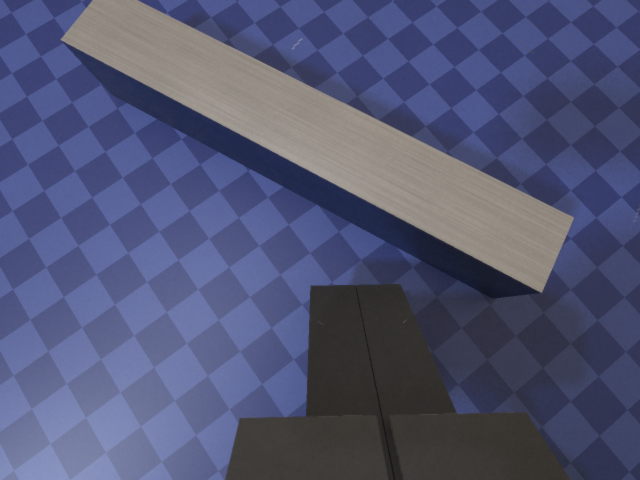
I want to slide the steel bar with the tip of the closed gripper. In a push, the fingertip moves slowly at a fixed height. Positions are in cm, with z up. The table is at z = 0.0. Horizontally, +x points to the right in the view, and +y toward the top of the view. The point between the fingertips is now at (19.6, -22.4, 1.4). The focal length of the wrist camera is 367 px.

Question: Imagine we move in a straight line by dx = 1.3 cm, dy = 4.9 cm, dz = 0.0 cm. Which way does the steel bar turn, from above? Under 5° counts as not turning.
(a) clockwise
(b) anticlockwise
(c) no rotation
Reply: b

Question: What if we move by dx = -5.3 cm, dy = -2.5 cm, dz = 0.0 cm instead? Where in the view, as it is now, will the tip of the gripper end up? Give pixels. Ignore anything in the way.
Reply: (172, 401)

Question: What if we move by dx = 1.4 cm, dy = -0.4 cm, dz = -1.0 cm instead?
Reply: (395, 329)
